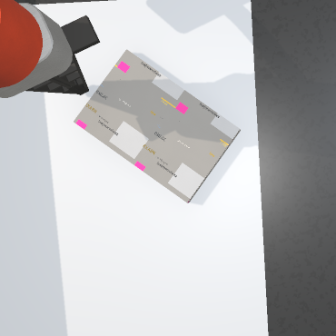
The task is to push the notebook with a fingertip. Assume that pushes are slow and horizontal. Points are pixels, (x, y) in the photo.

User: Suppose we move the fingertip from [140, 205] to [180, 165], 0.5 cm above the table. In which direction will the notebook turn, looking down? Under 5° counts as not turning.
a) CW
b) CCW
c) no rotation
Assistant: b
